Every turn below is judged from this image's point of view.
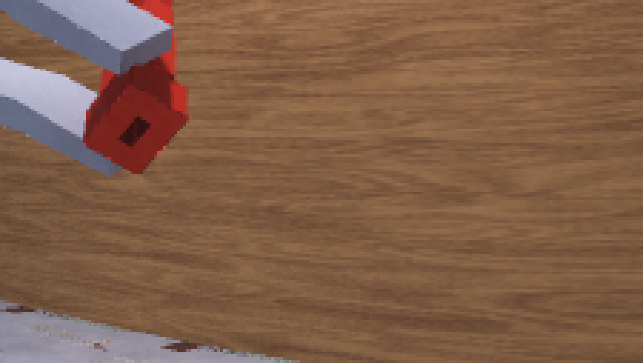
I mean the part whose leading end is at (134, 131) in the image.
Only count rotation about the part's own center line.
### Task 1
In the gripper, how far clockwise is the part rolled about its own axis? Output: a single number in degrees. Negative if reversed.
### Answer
+30

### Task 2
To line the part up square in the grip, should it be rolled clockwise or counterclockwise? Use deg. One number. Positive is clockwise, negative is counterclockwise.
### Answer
-30
